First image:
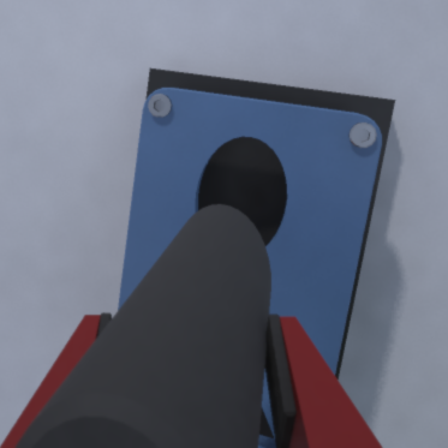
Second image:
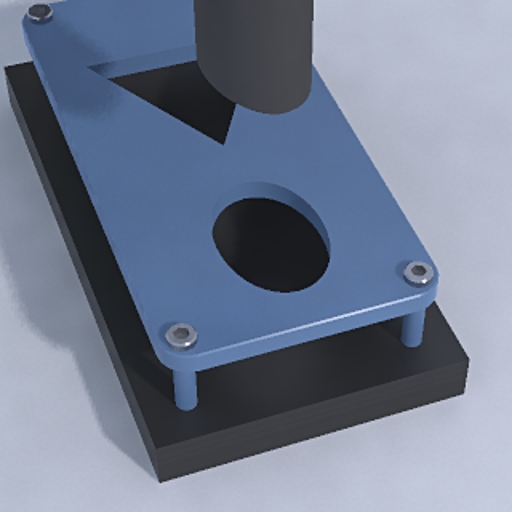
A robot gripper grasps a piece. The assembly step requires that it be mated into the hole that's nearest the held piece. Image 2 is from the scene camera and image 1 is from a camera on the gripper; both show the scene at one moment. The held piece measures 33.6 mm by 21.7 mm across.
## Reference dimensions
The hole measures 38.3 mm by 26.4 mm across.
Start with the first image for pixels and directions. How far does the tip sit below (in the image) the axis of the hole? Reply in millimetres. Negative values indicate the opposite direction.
8.4

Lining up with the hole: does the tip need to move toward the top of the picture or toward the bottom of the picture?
Up

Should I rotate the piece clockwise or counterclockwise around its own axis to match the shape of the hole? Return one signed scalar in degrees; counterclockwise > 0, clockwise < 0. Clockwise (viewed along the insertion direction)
-8
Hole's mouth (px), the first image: [240, 201]
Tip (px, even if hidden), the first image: [220, 279]
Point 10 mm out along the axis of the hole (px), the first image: [236, 209]
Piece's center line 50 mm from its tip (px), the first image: [168, 424]
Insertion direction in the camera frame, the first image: [0.24, -0.13, 0.96]
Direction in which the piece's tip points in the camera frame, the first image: [0.24, -0.13, 0.96]
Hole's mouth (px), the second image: [270, 235]
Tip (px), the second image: [253, 70]
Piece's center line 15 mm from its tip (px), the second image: [252, 11]
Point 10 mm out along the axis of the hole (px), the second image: [270, 203]
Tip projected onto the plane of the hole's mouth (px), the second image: [255, 212]
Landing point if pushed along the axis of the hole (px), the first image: [238, 229]

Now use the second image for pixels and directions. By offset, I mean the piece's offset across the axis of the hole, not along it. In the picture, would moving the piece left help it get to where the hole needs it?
No

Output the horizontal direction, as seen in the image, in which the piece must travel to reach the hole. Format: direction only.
right
